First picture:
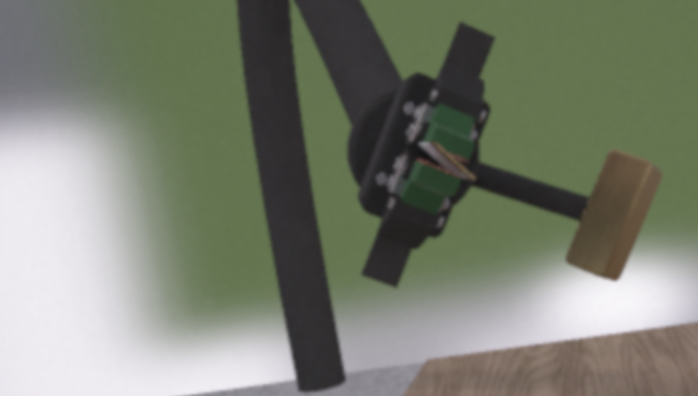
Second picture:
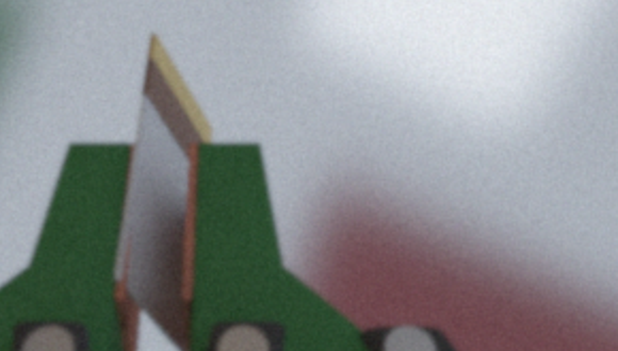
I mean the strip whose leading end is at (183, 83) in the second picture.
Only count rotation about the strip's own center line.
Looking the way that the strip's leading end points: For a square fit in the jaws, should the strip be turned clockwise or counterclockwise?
Clockwise
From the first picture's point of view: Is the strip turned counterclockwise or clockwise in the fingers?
Clockwise
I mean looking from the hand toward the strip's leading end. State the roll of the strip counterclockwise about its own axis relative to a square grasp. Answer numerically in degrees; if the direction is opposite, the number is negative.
20
